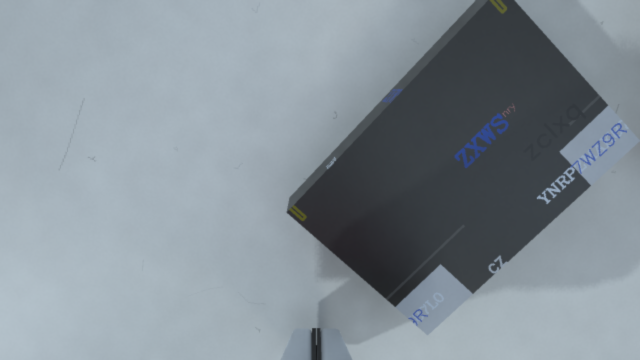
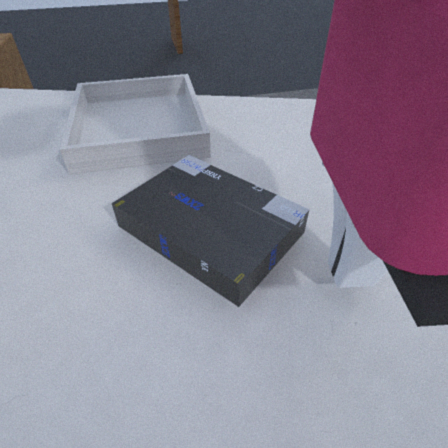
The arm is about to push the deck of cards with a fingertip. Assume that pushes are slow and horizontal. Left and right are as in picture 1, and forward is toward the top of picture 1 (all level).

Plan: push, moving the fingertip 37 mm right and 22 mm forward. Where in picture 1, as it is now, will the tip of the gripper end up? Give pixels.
[427, 289]

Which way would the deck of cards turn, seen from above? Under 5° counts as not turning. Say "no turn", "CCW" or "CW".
CCW
